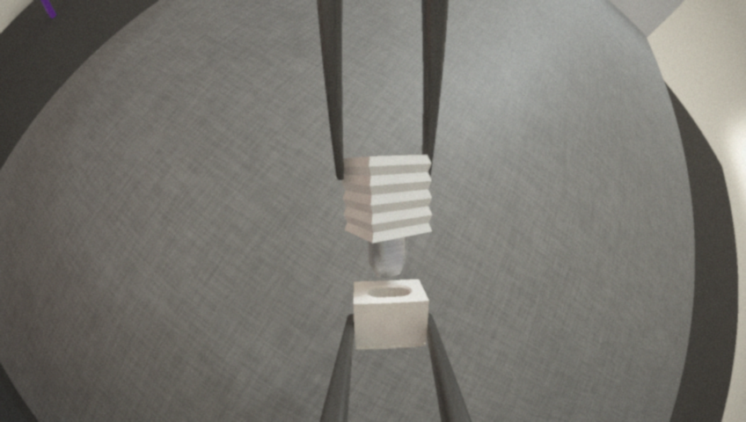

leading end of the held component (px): (388, 273)
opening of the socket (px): (388, 290)
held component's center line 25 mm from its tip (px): (386, 220)
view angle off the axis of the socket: 65°
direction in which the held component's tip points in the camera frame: [0.04, 0.98, 0.19]
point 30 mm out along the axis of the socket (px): (388, 224)
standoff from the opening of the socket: 5.1 mm
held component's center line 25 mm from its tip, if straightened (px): (388, 220)

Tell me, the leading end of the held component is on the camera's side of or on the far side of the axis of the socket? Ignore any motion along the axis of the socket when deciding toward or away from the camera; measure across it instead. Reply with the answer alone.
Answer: far side

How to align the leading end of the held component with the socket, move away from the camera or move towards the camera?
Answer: towards

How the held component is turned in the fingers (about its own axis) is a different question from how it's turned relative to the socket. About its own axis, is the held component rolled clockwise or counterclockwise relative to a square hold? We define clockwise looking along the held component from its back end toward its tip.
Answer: counterclockwise

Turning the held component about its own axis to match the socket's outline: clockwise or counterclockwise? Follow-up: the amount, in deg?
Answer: 26° clockwise

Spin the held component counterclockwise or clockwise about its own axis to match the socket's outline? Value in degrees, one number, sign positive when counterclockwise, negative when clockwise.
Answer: -26

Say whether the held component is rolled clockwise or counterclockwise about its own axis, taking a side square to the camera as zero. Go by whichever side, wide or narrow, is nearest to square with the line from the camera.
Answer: counterclockwise

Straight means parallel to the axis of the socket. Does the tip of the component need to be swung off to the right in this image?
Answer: No.

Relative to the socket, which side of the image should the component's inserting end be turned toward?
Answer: Left
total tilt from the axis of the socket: 2°
